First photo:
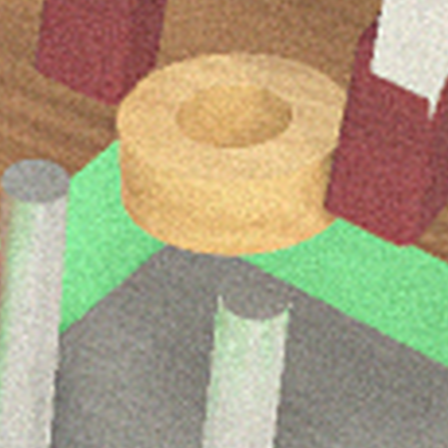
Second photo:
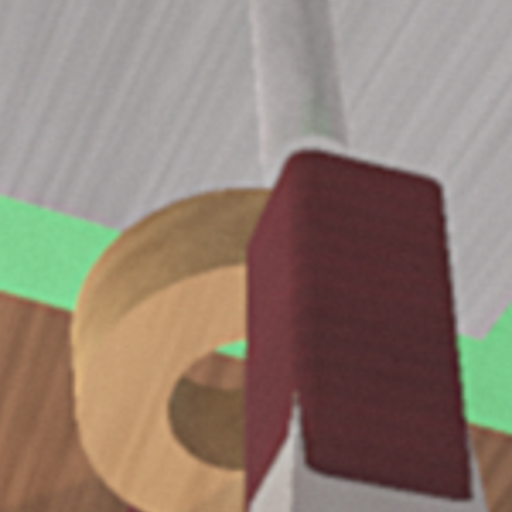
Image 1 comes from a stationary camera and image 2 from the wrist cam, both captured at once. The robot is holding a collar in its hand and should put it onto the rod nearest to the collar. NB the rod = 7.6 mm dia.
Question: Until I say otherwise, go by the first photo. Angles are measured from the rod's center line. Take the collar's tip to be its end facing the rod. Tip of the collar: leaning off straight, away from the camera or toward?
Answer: Toward
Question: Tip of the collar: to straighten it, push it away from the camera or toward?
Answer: Away
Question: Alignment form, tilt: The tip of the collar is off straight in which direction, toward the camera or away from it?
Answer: The tip is off straight by 6° toward the camera.
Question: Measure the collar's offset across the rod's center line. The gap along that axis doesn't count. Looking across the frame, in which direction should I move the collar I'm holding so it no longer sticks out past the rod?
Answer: To the right.
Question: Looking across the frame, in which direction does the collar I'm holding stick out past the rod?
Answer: To the left.
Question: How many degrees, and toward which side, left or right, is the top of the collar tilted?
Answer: 7 degrees, left
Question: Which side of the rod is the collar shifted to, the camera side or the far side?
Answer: The camera side, 6.2 mm.
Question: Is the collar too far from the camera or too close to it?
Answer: Too close to the camera, by 6.2 mm.
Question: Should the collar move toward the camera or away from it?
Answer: away
